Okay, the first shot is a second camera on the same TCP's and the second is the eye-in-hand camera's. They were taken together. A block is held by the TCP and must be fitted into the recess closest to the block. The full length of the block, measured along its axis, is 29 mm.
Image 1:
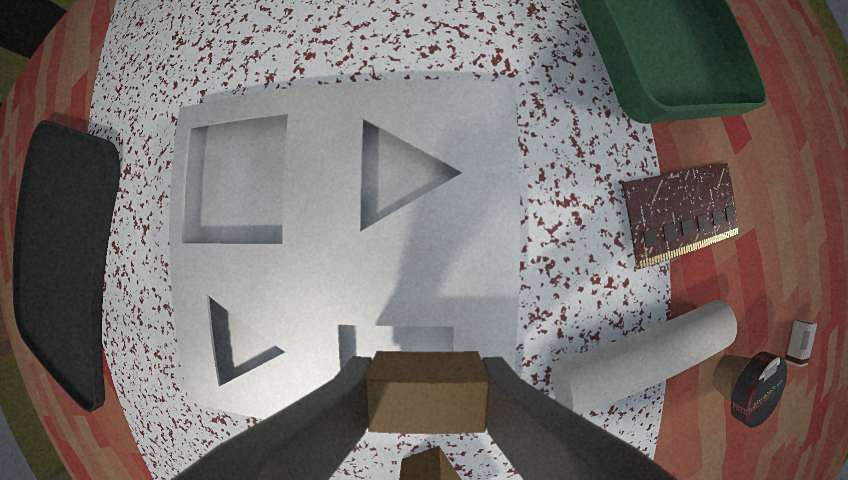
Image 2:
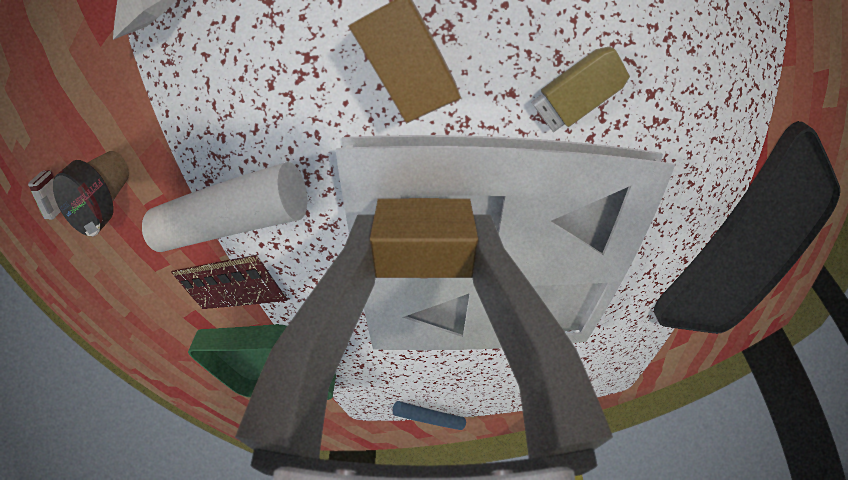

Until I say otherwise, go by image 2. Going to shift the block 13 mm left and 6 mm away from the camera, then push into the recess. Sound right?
No. That move goes the wrong way. Shift the block 13 mm right and 6 mm away from the camera. Then push it straight in.
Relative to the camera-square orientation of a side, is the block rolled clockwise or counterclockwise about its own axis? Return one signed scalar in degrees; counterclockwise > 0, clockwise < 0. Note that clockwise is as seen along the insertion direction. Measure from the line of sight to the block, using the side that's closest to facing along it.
0
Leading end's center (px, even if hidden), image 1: [427, 375]
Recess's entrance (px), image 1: [395, 359]
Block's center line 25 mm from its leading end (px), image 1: [426, 404]
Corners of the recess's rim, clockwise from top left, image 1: [337, 324], [453, 326], [451, 390], [341, 386]
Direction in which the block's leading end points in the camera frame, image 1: [0.01, -0.02, 1.00]
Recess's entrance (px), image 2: [452, 220]
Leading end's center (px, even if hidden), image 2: [423, 216]
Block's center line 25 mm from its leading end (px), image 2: [423, 254]
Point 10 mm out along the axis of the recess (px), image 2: [453, 234]
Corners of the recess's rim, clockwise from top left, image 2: [400, 195], [505, 196], [497, 243], [402, 243]
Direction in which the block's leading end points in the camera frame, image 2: [0.00, -0.65, 0.76]
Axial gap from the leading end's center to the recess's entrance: 4 mm
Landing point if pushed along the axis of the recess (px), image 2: [423, 211]
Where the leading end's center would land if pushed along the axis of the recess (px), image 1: [427, 371]
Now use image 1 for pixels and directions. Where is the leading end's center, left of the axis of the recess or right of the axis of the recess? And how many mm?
Right, 14 mm
